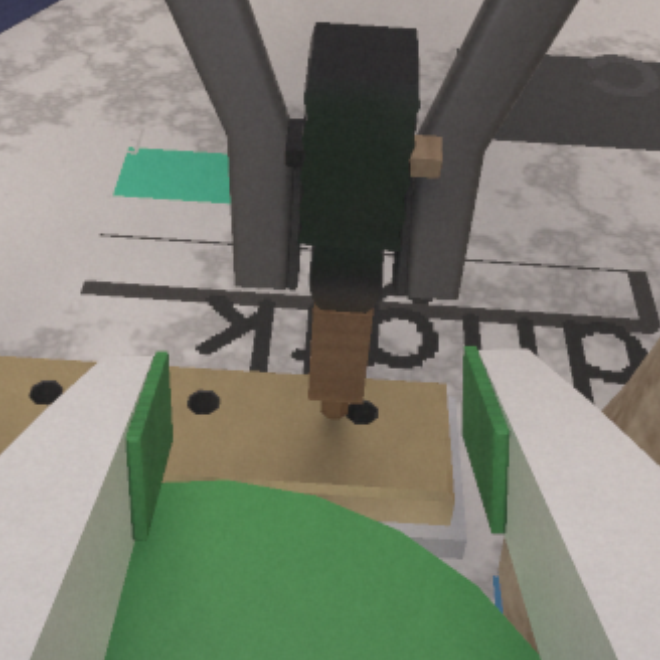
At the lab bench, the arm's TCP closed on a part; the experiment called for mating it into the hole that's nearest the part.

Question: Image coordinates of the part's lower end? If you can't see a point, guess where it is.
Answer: (334, 409)
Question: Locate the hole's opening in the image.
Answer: (361, 412)
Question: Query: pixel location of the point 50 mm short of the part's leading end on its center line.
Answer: (357, 141)
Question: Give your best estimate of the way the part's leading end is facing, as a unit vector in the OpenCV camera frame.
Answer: [-0.04, 0.75, 0.66]
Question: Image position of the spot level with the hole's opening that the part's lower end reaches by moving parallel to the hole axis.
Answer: (333, 415)
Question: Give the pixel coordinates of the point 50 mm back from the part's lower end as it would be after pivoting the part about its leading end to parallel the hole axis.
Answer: (357, 132)
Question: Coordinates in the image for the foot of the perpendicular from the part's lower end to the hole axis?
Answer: (362, 405)
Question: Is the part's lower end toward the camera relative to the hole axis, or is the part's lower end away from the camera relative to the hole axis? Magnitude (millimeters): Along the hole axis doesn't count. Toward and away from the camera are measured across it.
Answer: Toward, 1 mm
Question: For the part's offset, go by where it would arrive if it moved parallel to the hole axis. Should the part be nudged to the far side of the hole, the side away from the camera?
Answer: Yes
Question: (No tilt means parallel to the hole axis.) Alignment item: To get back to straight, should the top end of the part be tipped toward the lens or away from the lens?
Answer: The top end should be tipped 2° away from the lens.
